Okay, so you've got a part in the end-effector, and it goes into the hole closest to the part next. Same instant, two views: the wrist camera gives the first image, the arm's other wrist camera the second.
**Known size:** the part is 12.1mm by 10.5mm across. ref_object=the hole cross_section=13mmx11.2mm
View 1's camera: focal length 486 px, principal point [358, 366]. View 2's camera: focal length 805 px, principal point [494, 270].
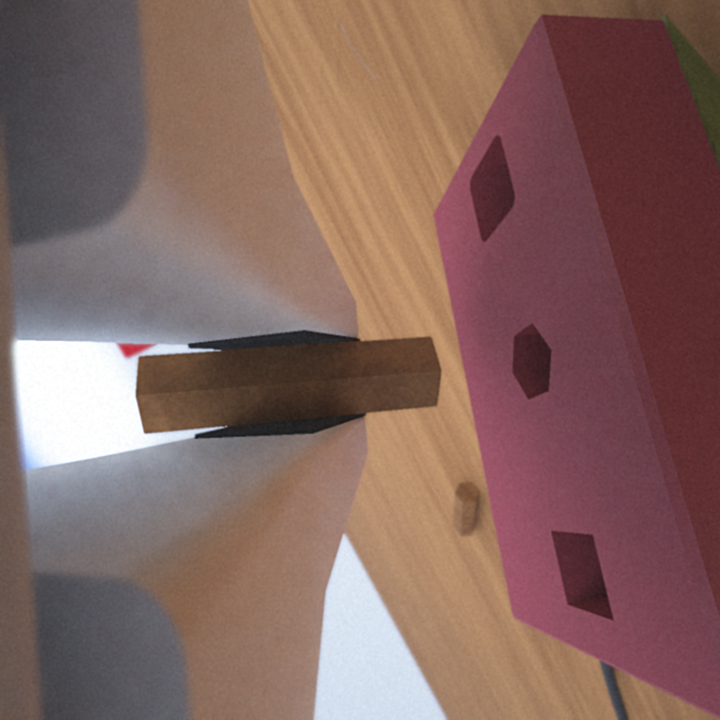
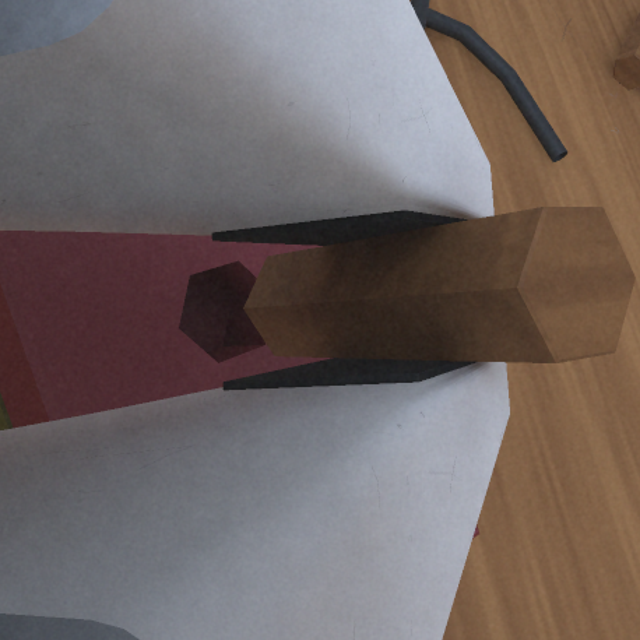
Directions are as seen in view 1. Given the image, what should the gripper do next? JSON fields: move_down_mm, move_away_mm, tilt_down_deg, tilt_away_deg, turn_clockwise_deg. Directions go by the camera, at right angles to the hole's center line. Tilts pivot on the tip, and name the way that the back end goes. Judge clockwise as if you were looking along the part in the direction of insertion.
{"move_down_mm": 0.1, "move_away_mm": 0.2, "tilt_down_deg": 1, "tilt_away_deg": 1, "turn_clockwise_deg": -14}
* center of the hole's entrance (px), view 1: [530, 362]
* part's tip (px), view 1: [428, 371]
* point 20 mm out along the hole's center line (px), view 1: [412, 373]
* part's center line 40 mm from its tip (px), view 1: [156, 393]
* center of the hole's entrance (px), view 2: [228, 311]
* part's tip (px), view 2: [296, 304]
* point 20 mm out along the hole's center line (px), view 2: [309, 302]
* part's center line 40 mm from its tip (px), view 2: [568, 283]
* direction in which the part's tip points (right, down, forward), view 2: [-0.66, 0.07, 0.75]
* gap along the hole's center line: 18 mm
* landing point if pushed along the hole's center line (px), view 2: [227, 311]
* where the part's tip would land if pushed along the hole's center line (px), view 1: [531, 361]
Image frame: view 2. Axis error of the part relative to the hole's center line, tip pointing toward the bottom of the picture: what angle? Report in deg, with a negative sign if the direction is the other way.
-0.9
